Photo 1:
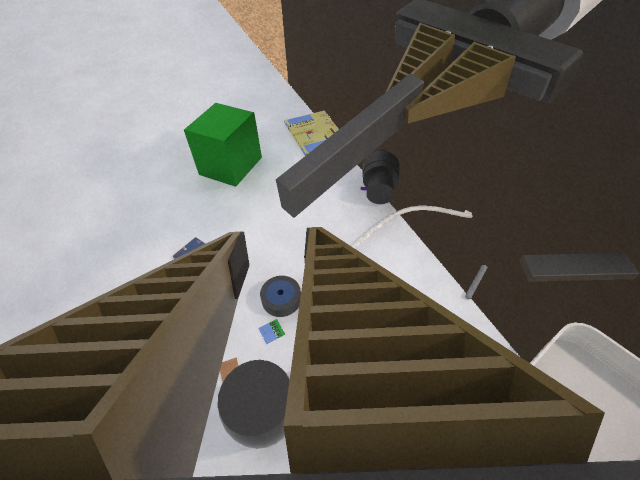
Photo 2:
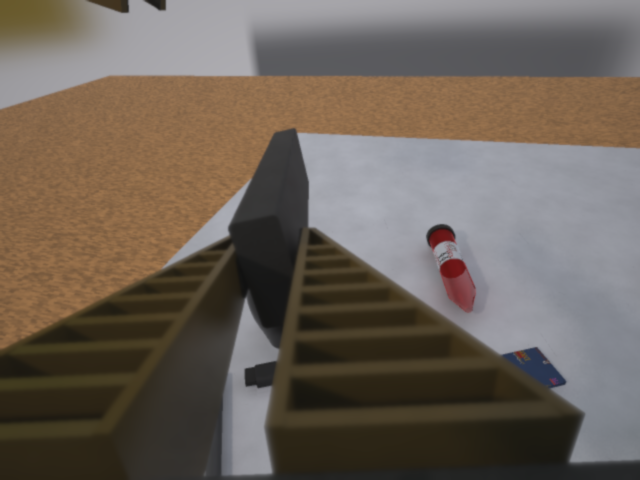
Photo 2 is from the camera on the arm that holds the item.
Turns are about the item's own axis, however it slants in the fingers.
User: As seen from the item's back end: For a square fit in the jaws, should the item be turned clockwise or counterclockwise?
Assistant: clockwise
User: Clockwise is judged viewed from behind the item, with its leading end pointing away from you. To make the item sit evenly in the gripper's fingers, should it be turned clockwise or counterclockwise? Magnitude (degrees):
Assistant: clockwise, 9°
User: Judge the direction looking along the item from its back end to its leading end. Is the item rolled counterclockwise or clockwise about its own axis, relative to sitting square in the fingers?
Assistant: counterclockwise
